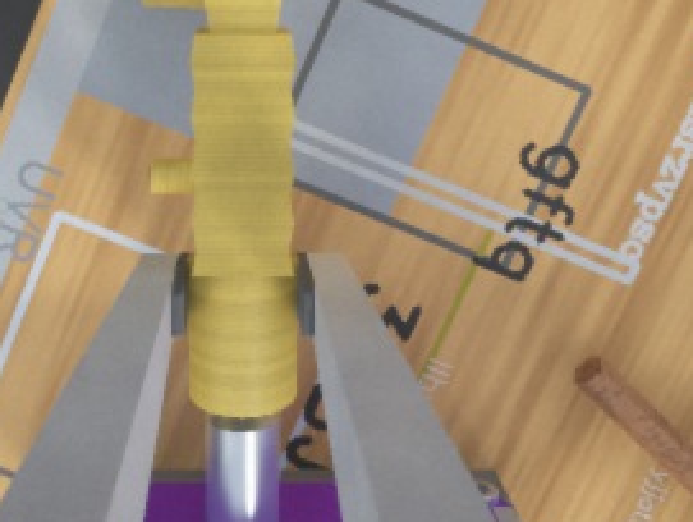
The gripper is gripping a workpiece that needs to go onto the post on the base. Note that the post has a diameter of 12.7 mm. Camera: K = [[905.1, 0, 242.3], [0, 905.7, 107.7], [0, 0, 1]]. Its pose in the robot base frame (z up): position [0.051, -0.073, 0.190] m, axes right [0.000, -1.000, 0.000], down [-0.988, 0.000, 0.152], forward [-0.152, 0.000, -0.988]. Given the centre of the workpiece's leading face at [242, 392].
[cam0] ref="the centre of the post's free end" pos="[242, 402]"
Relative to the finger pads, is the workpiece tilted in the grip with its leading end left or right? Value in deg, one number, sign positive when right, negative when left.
0
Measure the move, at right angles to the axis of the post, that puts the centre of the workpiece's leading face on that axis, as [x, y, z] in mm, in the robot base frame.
[0.0, 0.1, -2.2]
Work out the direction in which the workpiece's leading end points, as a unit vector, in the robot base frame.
[-1.00, 0.00, 0.00]
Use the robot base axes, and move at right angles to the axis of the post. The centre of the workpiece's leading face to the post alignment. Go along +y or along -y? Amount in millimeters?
+y, 0.1 mm
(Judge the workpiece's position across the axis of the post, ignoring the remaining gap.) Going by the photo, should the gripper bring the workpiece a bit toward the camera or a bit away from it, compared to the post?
A bit away from the camera, 2.2 mm.
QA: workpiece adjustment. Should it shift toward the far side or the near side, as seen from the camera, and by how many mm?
Far side, 2.2 mm
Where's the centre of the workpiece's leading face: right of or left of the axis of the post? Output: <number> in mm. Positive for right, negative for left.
0.1
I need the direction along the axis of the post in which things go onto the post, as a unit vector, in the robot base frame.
[-1.00, 0.00, 0.00]
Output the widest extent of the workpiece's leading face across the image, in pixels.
107 px
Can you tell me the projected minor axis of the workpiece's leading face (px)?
50 px
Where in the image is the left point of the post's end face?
[216, 402]
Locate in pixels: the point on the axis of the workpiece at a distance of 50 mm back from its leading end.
[242, 95]
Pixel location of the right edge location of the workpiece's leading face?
[296, 392]
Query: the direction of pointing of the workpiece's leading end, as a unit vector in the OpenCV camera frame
[0.00, 0.99, 0.15]
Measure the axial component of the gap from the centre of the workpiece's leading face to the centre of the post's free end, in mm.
3.0 mm
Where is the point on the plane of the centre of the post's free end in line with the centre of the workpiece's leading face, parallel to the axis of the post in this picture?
[242, 409]
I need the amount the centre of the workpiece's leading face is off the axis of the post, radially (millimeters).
2.2 mm
